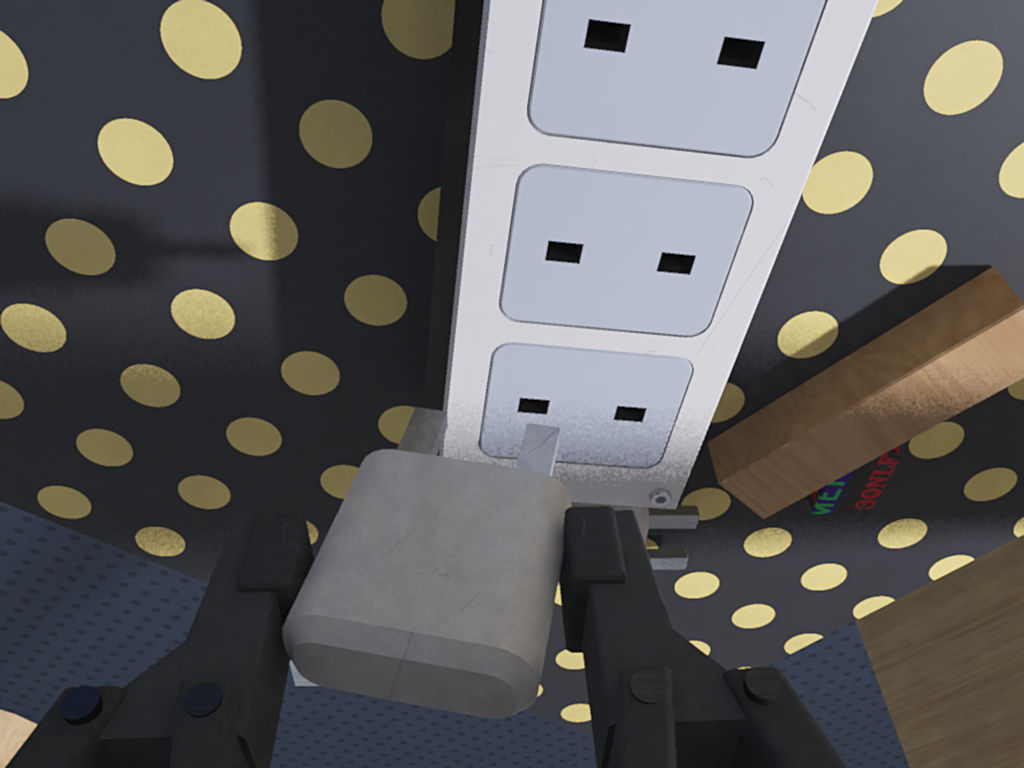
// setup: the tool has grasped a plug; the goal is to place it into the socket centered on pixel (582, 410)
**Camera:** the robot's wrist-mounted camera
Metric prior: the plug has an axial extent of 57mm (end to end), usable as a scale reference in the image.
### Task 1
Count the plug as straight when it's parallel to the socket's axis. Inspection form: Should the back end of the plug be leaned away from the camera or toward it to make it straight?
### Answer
The back end should be leaned 4° away from the camera.

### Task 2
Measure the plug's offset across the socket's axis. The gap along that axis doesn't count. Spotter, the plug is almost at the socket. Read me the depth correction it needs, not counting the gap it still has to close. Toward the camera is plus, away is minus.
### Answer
-17.2 mm

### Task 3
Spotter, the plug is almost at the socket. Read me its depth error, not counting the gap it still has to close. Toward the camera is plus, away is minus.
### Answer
+17.2 mm

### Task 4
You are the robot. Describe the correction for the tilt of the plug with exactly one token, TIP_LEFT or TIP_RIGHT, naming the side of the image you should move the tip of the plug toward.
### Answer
TIP_LEFT

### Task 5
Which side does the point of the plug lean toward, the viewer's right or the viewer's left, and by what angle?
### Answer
The viewer's right, 12°

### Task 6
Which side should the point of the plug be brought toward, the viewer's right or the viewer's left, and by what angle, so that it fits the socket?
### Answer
The viewer's left, 12°

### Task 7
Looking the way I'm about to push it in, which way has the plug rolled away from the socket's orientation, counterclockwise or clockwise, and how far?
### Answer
Counterclockwise, 6°.

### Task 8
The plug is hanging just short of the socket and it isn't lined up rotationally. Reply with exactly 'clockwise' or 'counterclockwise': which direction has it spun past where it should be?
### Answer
counterclockwise

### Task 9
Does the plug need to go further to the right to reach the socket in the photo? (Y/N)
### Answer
Y

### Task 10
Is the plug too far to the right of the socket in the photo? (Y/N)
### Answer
N

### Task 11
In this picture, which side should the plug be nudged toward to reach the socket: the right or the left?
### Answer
It should be nudged toward the right.
